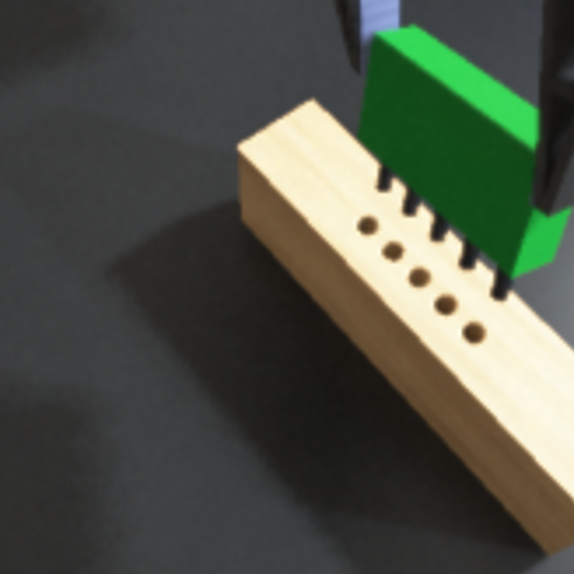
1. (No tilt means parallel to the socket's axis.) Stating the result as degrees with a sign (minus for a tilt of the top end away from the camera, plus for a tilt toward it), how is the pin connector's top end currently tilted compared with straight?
-22°

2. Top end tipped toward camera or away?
away

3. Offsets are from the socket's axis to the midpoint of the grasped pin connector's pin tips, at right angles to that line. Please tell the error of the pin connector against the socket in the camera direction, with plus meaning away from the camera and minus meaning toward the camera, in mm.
-6.7 mm

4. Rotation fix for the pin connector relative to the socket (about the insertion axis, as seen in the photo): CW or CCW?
CCW
